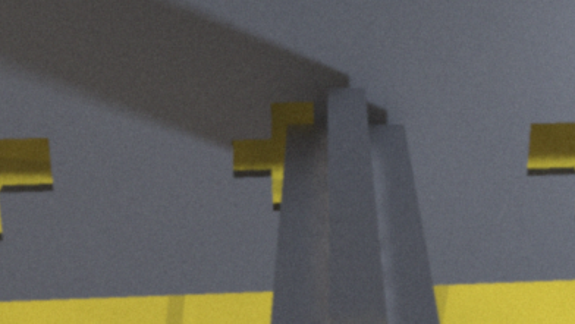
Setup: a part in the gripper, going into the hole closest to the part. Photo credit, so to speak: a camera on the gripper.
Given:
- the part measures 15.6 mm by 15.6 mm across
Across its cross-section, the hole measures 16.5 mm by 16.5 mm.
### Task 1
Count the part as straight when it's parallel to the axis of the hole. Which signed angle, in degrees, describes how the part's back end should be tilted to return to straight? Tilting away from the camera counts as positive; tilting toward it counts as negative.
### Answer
-2°
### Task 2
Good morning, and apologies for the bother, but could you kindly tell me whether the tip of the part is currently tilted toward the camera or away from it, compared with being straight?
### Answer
Toward
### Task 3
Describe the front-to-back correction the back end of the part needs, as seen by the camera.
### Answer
Leaning toward the camera
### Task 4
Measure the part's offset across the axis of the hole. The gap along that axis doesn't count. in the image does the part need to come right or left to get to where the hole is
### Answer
left
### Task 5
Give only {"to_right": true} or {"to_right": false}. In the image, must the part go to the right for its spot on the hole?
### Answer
{"to_right": false}
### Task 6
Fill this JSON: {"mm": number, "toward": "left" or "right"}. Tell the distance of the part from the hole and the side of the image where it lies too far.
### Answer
{"mm": 7.4, "toward": "right"}
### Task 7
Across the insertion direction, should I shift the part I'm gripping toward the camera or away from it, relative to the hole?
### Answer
I should shift it away from the camera.
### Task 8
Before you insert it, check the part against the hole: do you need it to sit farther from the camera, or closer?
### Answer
Farther
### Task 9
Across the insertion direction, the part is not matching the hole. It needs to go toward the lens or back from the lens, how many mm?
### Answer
Back from the lens, 2.3 mm.
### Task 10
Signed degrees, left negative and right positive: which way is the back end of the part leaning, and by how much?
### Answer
-4°
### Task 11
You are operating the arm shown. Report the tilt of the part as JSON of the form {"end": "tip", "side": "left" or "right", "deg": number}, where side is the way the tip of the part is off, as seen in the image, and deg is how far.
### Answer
{"end": "tip", "side": "right", "deg": 4}
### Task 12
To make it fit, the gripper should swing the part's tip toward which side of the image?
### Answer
Left
